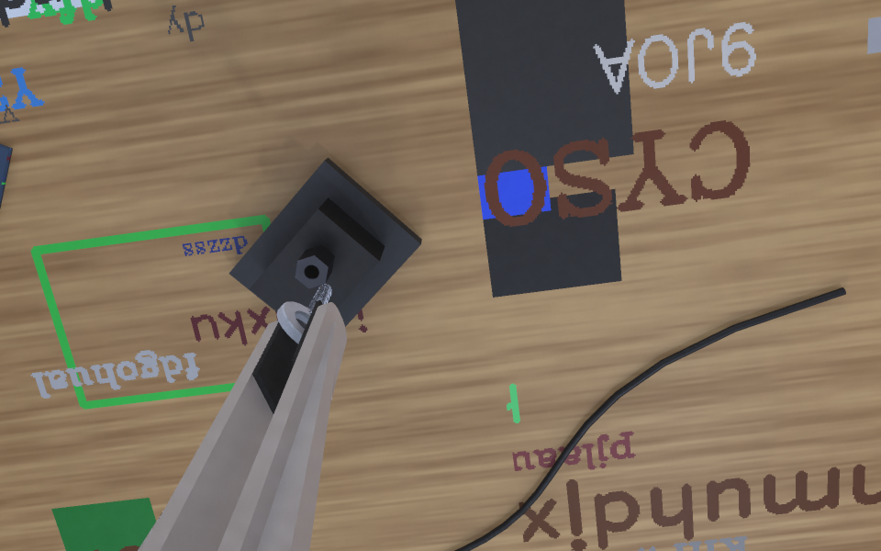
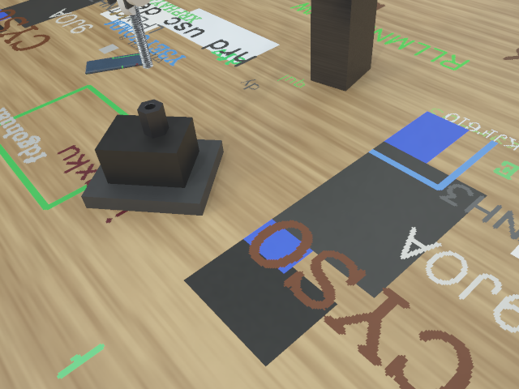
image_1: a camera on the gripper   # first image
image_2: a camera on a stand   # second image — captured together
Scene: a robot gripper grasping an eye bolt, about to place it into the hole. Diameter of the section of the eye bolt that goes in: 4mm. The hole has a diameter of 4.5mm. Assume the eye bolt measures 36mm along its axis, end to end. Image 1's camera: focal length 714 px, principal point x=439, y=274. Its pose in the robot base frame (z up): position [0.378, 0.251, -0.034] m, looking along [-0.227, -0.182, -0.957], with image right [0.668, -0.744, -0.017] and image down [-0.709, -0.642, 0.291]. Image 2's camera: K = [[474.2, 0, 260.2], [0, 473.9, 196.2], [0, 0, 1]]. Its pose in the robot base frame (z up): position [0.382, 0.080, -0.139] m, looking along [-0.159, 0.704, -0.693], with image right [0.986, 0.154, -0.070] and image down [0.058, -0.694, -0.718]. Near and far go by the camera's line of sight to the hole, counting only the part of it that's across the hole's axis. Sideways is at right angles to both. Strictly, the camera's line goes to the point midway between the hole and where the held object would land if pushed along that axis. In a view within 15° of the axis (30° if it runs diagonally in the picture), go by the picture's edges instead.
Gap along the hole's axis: 2.15 cm
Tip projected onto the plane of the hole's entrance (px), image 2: x=160, y=113
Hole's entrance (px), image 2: x=150, y=106

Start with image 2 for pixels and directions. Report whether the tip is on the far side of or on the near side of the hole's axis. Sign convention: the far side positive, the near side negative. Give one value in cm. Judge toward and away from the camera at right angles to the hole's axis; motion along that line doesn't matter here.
-0.75

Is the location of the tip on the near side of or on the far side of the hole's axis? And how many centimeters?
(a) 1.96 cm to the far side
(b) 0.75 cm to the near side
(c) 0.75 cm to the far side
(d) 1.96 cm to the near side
b
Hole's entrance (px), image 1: x=311, y=272
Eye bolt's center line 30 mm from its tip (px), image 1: x=304, y=329
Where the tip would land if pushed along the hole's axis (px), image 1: x=337, y=268
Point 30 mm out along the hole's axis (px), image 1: x=290, y=303
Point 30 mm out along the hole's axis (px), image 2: x=131, y=39
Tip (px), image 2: x=148, y=66
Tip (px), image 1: x=325, y=290
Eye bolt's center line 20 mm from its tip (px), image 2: x=134, y=15

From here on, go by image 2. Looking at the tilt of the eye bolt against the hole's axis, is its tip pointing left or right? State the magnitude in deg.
0°
